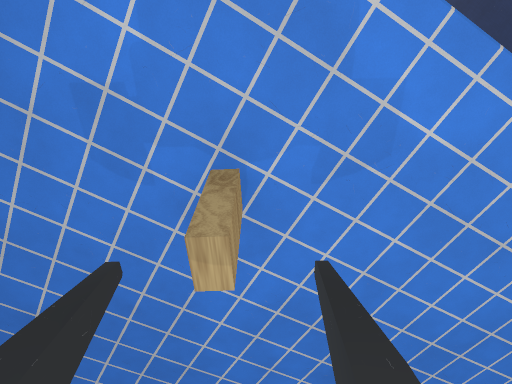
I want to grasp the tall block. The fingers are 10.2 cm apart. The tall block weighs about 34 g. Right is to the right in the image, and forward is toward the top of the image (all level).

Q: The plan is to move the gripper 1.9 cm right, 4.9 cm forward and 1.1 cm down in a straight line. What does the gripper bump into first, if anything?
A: Nothing
